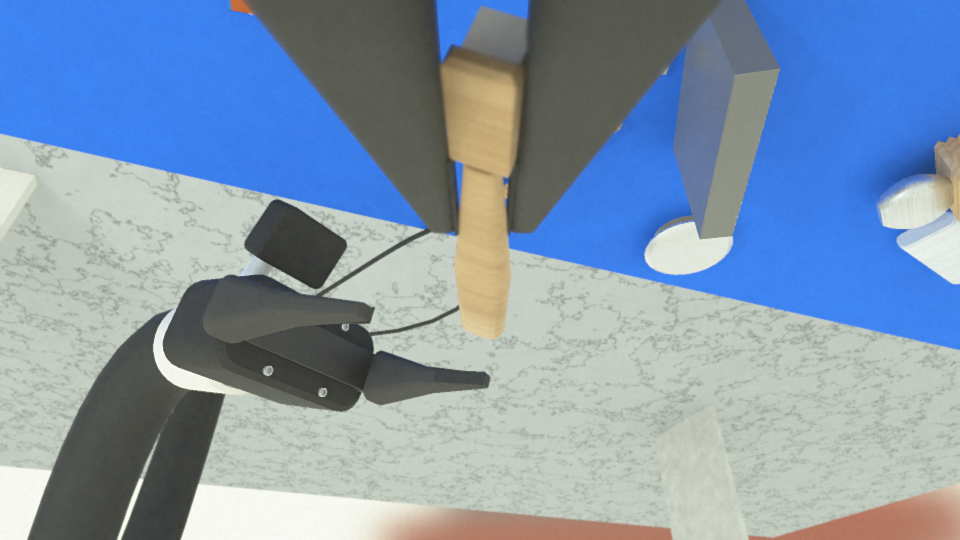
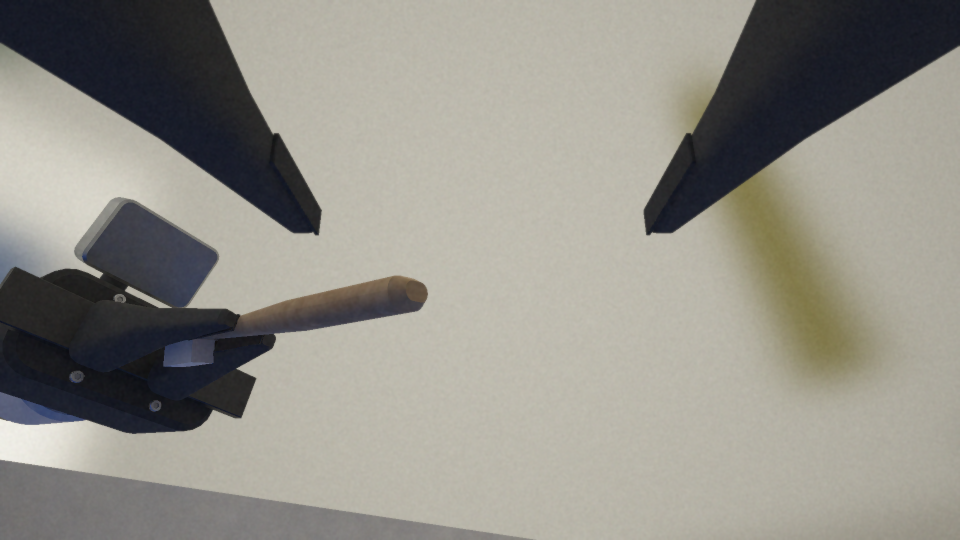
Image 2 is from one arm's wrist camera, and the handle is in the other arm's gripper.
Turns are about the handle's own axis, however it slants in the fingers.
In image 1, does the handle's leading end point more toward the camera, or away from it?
away
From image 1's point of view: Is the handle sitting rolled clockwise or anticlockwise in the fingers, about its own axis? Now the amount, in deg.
clockwise, 21°
